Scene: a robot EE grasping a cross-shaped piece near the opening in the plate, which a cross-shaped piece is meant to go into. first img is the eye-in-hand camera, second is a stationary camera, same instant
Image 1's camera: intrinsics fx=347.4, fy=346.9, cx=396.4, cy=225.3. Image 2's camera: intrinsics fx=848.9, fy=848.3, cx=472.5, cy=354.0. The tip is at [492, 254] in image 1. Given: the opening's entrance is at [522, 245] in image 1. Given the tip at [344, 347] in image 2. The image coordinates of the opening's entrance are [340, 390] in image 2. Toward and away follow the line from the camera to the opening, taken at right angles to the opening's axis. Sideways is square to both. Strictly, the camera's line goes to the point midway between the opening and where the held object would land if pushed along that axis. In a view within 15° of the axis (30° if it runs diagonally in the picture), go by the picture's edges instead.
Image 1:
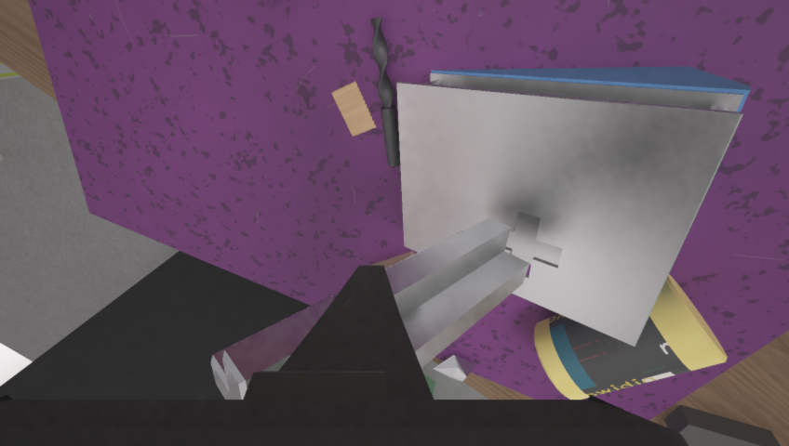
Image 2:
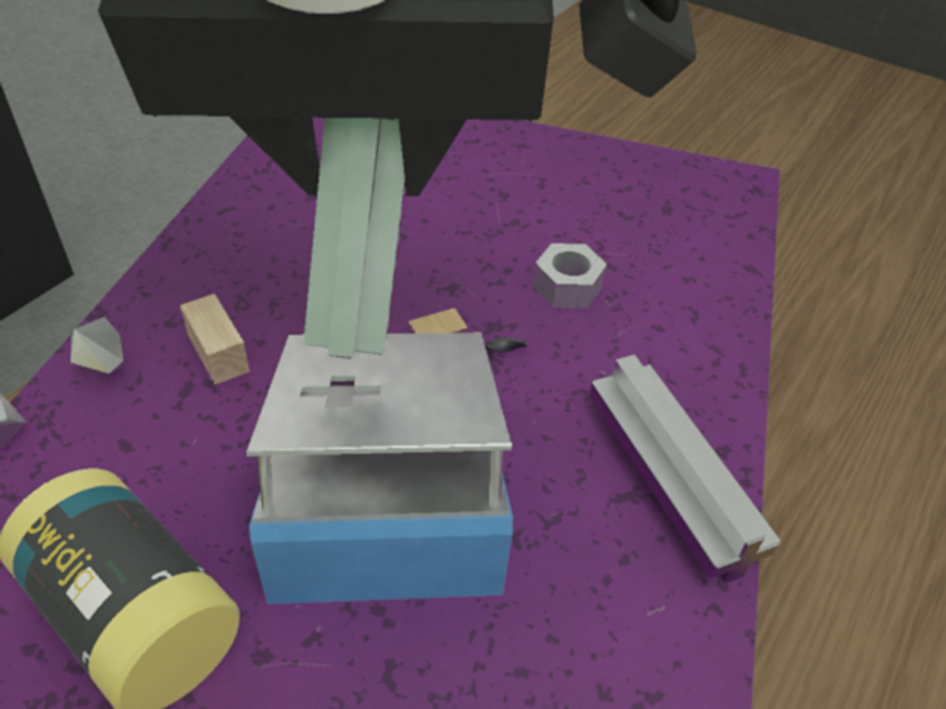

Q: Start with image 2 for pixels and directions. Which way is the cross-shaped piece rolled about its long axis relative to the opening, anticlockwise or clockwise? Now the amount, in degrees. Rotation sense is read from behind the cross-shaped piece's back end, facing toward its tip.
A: 4 degrees clockwise
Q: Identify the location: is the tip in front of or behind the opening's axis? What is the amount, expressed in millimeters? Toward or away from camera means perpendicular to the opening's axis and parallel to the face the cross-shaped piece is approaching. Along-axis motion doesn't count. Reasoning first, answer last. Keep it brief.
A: Image 2: tip at [344, 347], opening at [340, 390]
Image 1: tip at [492, 254], opening at [522, 245]
Let g be the gap along the axis, d the offset away from image 2's camera, and s the offset to the right in image 2
s ≈ 2.7 mm
In image 2 it looks 19.8 mm out along the axis: 0.92 g + 0.39 d = 19.8
In image 1 it looks -7.6 mm across the axis (right is positive): -0.87 d - 0.49 s = -7.6
Solving: g = 18.5 mm, d = 7.2 mm
=> 7.2 mm behind
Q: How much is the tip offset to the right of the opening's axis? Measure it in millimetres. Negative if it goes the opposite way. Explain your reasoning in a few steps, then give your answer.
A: Tip at [344, 347], opening at [340, 390]
Gap along the axis ≈ 18.5 mm
Pushed straight in, it lands at [346, 384]
Its miss has a component of 5.7 px to the right
Scale that way ≈ 2.17 px/mm
Offset = 5.7 / 2.17 = 2.6 mm
=> 2.6
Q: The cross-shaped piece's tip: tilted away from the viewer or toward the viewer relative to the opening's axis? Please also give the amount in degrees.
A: 4 degrees toward
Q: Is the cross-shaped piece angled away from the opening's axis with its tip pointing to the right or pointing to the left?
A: left
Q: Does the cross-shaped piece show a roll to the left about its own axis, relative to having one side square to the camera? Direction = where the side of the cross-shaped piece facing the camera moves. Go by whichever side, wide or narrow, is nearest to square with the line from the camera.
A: yes
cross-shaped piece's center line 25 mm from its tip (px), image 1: [462, 274]
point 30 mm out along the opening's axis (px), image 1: [495, 276]
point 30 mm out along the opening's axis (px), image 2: [338, 329]
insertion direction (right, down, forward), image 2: [-0.01, 0.93, 0.36]
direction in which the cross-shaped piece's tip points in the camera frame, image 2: [-0.14, 0.96, 0.26]
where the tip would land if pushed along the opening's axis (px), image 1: [509, 237]
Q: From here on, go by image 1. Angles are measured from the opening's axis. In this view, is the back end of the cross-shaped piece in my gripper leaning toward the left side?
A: Yes
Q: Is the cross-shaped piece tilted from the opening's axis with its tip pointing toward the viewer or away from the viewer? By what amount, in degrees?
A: 5 degrees away
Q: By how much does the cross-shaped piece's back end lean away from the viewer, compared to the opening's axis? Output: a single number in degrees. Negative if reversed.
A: -5
